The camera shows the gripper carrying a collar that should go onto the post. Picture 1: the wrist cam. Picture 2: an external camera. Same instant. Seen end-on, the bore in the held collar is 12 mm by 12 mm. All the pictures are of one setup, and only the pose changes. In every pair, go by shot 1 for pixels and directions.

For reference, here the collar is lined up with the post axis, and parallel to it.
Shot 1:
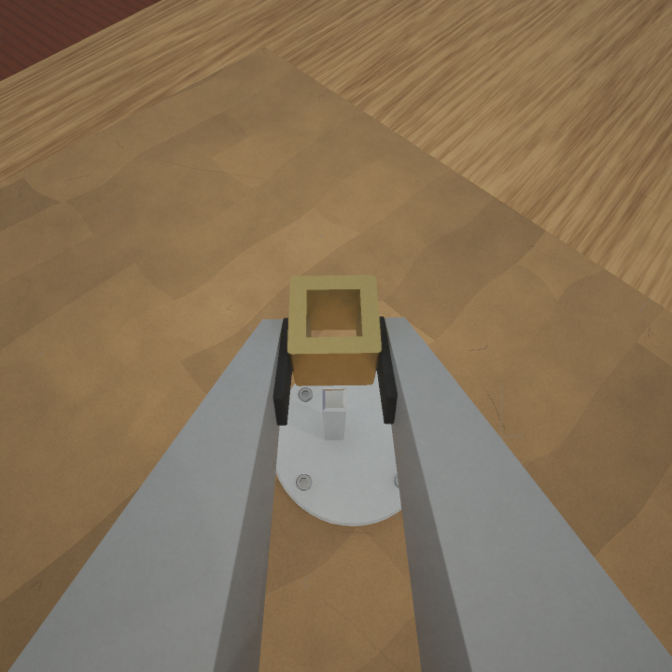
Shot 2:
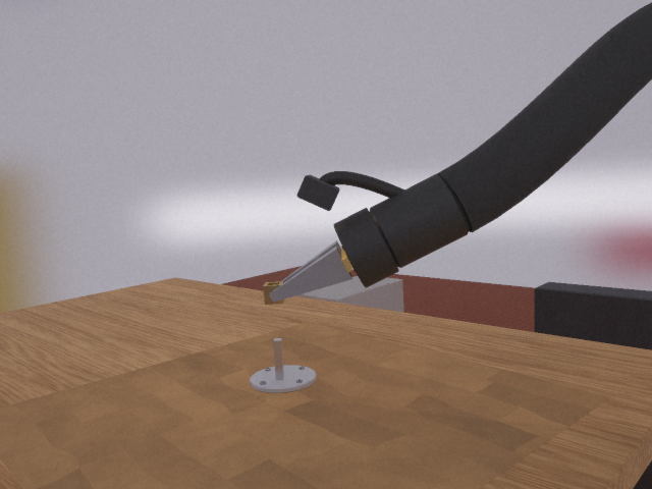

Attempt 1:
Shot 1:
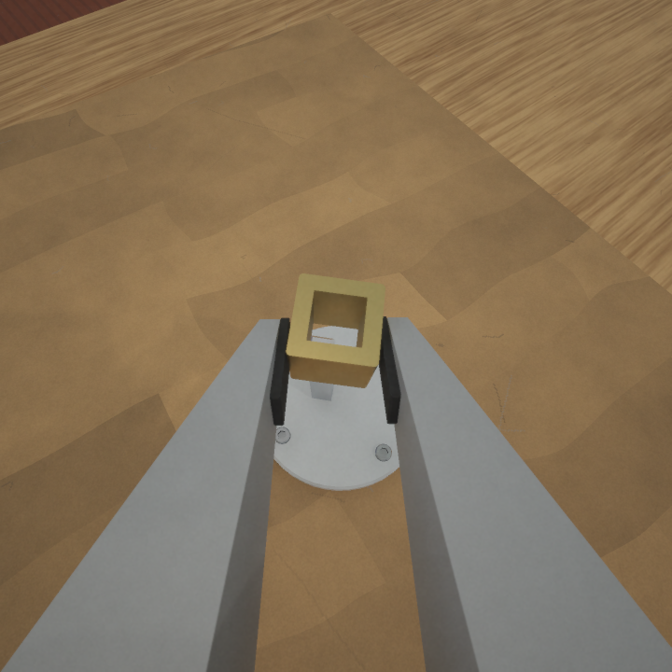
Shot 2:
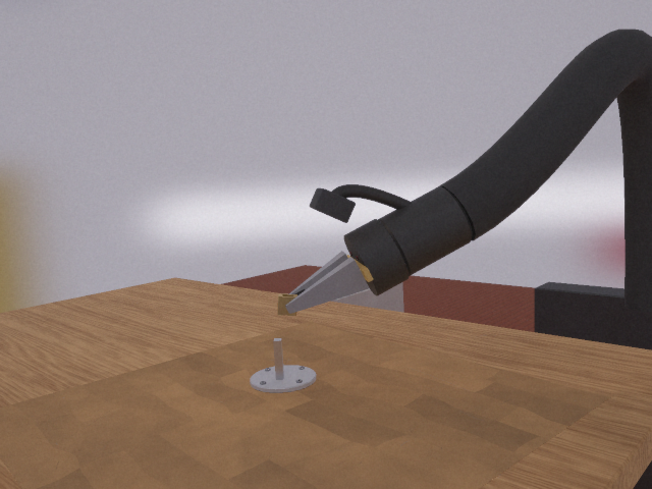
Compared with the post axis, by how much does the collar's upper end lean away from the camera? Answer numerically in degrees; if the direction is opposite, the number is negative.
-7
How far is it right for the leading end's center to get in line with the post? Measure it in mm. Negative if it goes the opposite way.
-3.7
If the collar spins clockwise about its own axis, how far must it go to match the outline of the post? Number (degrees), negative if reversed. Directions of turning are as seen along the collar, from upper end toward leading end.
3
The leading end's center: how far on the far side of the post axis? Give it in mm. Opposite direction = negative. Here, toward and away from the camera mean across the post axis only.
-12.4
